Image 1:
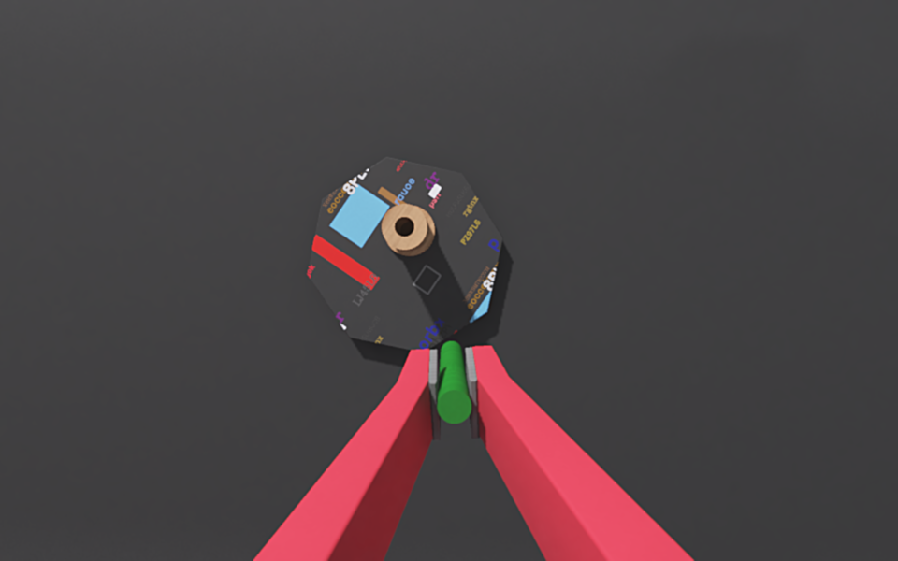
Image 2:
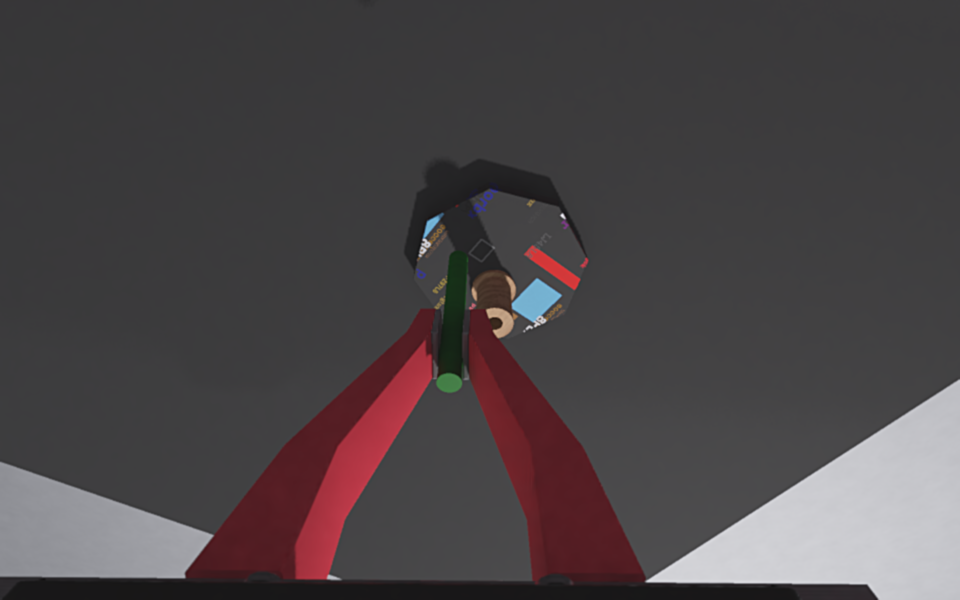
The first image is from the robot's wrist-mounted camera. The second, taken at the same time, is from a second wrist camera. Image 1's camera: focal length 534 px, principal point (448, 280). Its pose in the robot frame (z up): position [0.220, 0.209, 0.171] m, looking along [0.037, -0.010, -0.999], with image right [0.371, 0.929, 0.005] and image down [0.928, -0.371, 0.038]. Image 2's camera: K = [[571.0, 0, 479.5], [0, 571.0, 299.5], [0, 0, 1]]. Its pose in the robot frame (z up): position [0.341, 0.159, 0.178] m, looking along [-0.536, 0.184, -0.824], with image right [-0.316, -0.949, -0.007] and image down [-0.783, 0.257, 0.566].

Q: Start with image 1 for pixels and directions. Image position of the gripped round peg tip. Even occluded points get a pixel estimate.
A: (451, 351)
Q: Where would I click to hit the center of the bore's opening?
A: (404, 226)
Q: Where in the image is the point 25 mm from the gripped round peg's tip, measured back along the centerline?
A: (452, 367)
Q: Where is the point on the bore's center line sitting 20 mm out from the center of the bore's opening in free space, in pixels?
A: (399, 222)
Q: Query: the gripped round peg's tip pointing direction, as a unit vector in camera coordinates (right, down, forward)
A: [0.00, -0.04, 1.00]
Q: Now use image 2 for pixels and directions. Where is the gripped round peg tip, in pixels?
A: (458, 258)
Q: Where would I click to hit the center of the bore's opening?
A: (494, 323)
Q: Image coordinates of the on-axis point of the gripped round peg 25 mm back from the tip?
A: (455, 299)
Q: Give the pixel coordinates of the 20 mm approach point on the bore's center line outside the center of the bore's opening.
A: (495, 354)
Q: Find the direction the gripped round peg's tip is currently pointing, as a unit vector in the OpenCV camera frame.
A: [0.01, -0.57, 0.82]
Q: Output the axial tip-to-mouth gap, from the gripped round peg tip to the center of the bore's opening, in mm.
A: 17
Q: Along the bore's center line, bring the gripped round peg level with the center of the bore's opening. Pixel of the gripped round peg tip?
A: (460, 235)
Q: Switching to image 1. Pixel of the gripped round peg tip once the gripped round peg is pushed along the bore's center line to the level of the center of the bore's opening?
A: (451, 343)
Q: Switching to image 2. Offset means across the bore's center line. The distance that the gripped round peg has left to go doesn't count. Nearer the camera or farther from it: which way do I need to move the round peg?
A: Farther from it.
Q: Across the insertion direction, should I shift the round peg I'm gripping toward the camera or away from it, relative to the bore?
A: I should shift it away from the camera.
